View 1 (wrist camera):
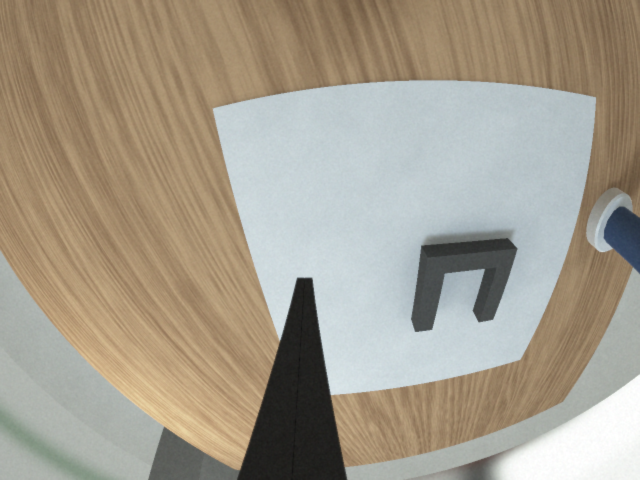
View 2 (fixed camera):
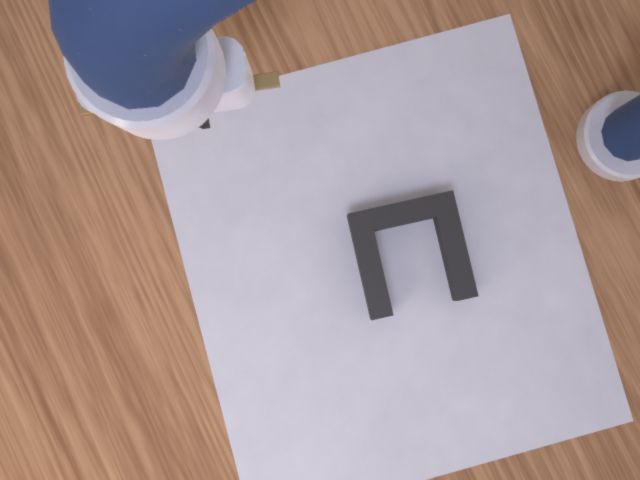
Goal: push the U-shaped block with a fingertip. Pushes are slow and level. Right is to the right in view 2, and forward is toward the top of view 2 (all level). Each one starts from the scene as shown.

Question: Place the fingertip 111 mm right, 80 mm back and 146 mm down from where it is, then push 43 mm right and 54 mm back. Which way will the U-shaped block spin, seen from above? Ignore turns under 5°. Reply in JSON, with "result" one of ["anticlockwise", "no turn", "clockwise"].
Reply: {"result": "anticlockwise"}

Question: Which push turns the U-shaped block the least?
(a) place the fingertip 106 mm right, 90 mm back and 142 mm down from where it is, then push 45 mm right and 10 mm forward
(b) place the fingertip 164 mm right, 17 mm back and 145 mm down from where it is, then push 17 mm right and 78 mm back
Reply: (b)

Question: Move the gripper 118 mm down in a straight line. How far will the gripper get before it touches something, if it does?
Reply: All the way

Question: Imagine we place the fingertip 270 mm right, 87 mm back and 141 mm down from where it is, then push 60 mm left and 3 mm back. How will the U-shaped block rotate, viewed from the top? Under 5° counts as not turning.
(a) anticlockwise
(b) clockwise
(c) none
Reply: c

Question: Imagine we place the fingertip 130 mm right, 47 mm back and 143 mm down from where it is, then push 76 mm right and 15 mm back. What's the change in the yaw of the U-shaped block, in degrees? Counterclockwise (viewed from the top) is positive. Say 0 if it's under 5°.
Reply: -12

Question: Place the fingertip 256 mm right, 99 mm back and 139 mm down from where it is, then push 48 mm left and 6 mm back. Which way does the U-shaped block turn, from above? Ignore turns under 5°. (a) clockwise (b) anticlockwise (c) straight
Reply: a

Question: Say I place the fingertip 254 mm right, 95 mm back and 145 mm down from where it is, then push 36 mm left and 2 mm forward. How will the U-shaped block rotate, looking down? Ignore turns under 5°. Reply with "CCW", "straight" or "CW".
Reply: straight

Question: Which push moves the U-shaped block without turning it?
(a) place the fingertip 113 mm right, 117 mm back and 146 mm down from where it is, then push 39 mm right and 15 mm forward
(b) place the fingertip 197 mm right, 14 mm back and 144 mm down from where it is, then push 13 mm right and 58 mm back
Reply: (a)

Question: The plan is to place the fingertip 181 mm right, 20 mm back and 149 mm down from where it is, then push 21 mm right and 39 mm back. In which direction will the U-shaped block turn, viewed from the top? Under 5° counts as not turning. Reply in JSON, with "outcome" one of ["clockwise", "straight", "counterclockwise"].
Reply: {"outcome": "clockwise"}
